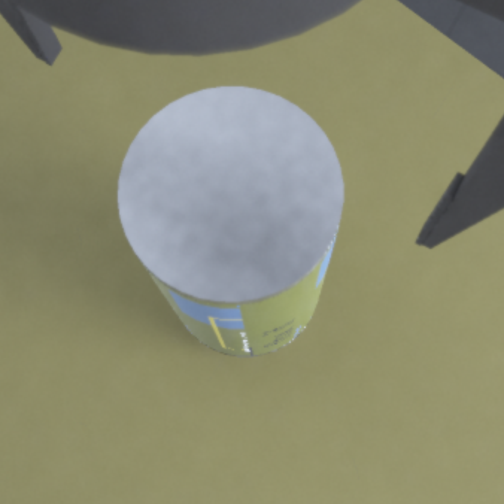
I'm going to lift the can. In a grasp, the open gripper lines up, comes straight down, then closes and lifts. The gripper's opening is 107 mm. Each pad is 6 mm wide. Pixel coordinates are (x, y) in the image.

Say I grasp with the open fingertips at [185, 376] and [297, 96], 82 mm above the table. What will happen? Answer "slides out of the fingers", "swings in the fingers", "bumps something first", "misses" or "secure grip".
secure grip
